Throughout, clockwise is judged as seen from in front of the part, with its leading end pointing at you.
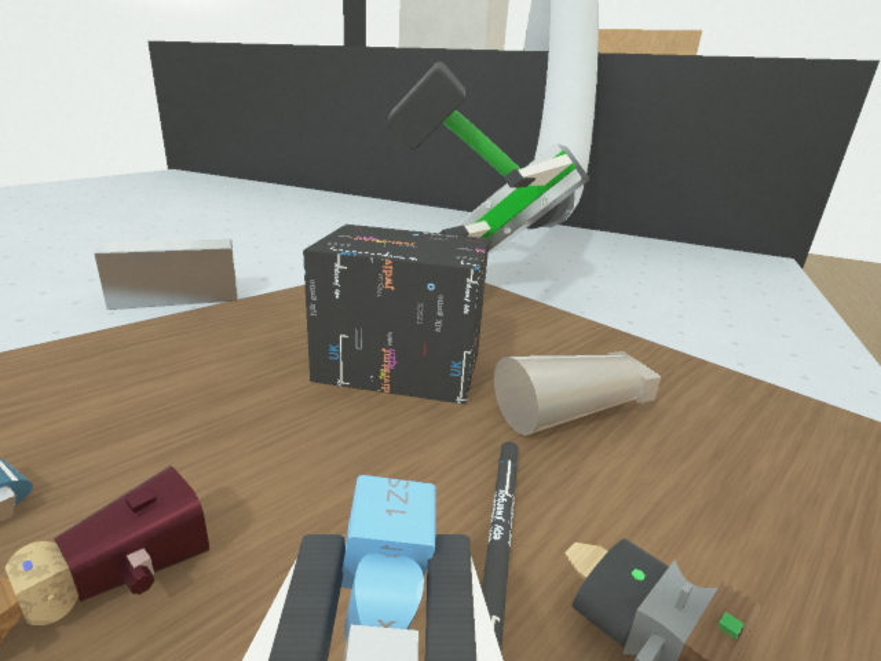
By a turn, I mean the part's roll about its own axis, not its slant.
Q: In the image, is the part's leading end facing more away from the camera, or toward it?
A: away
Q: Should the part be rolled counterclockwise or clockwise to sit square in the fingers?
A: clockwise
